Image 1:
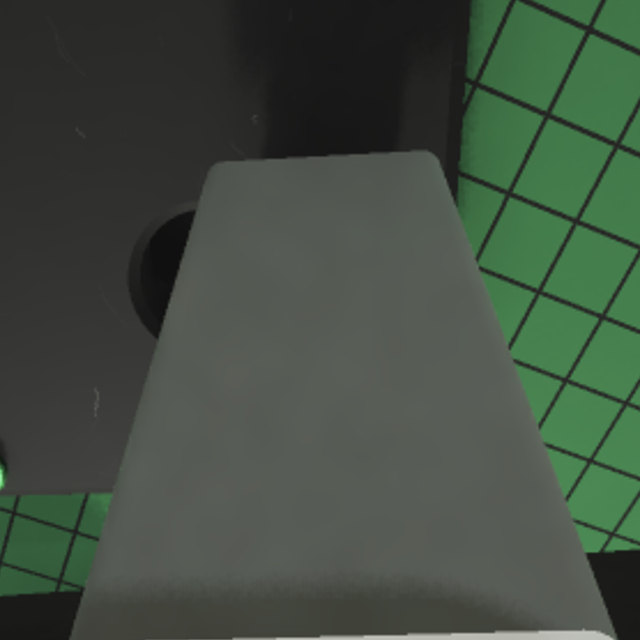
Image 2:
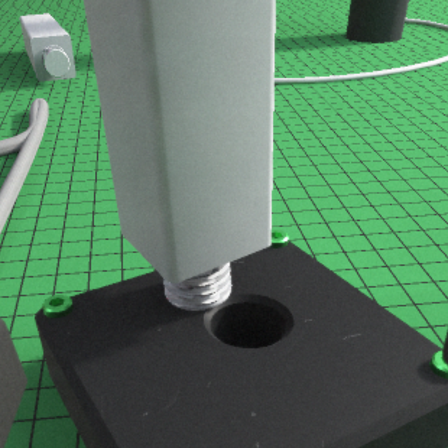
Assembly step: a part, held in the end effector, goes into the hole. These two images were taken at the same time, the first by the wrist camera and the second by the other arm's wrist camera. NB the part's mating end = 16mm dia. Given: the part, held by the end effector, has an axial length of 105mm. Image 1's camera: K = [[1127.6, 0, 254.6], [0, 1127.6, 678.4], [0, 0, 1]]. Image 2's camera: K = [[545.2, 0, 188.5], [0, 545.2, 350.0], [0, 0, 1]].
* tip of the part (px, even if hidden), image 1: [323, 243]
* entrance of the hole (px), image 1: [207, 283]
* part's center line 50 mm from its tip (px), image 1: [328, 396]
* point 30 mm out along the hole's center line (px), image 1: [193, 385]
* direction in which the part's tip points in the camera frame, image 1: [0.04, -0.58, 0.82]
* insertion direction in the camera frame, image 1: [0.01, -0.63, 0.78]
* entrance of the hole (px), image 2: [248, 319]
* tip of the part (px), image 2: [198, 290]
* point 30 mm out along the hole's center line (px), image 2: [255, 188]
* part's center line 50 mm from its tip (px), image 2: [180, 56]
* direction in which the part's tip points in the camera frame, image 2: [0.07, 0.72, 0.69]
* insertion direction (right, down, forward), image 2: [0.03, 0.76, 0.65]
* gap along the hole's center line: 1 mm
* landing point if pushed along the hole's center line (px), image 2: [198, 293]
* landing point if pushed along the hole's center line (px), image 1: [323, 241]

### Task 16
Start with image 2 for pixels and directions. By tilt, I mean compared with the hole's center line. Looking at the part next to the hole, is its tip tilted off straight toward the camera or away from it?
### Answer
Its tip is tilted off away from the camera.

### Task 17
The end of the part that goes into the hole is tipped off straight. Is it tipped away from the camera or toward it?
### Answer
away

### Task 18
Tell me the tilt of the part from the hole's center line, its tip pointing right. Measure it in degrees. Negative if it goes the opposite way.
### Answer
2

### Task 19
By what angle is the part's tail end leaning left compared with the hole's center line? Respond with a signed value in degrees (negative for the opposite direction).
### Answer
2

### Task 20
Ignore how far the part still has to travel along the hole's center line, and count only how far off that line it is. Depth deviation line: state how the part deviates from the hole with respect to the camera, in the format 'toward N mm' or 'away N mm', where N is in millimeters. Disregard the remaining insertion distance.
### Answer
away 10 mm

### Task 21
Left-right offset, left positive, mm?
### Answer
11 mm

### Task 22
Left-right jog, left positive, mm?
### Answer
-11 mm
